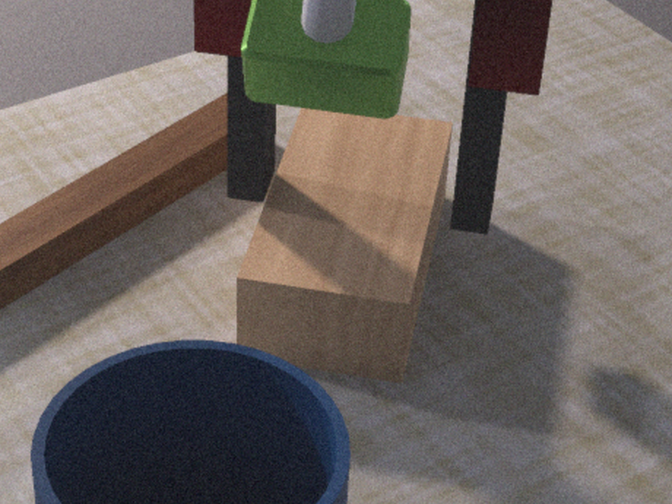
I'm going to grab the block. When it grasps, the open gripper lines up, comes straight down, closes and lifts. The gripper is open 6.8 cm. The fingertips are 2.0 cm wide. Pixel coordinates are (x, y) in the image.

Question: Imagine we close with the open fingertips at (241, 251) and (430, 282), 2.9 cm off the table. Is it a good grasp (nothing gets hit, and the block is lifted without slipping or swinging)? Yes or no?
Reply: Yes
